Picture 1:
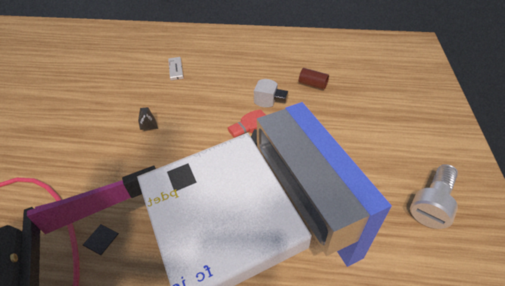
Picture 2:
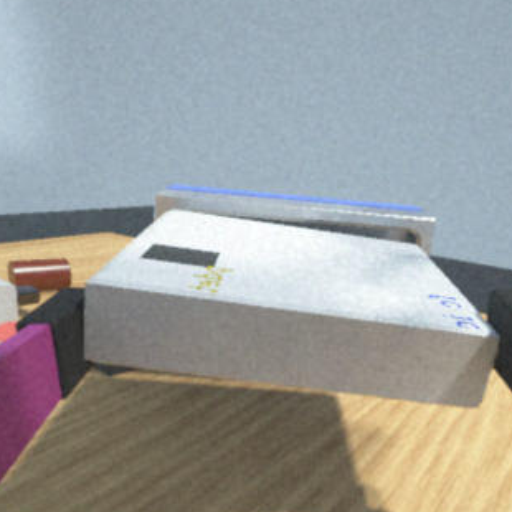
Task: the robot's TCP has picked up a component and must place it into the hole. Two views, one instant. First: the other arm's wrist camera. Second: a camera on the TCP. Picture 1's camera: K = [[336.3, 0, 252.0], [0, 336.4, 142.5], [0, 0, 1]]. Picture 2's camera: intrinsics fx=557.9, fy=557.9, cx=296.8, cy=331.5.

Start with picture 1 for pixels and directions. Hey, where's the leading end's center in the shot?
x=276, y=185

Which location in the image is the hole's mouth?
x=288, y=181

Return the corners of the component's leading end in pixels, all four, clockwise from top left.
x=248, y=133, x=312, y=236, x=309, y=247, x=249, y=147

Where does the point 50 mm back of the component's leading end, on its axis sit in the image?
x=207, y=216

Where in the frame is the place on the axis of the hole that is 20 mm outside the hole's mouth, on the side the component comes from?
x=262, y=191

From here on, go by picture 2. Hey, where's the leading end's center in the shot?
x=292, y=254

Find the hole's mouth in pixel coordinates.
x=292, y=251

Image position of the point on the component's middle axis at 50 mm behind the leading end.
x=293, y=299

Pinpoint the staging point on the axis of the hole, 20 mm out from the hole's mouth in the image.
x=292, y=262

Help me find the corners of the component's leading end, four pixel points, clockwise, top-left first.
x=168, y=211, x=419, y=247, x=408, y=294, x=165, y=260

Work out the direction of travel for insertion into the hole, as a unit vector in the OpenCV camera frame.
[-0.01, -0.32, 0.95]

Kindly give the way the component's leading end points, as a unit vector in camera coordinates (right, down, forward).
[-0.01, -0.38, 0.93]

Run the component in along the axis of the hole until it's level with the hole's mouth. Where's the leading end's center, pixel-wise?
x=292, y=249

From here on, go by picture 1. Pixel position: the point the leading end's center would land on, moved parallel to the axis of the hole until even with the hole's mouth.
x=288, y=181

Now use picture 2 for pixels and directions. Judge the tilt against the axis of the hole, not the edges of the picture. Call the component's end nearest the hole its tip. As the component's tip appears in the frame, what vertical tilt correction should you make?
Tip tilted down

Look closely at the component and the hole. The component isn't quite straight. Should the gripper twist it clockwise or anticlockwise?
anticlockwise

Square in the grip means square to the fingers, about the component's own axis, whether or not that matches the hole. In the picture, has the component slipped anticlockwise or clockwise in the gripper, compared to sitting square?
clockwise

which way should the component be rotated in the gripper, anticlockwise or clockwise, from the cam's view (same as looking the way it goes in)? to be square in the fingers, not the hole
anticlockwise

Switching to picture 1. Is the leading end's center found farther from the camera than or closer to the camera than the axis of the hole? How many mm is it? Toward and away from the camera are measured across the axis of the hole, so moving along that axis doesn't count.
closer, 0.5 mm
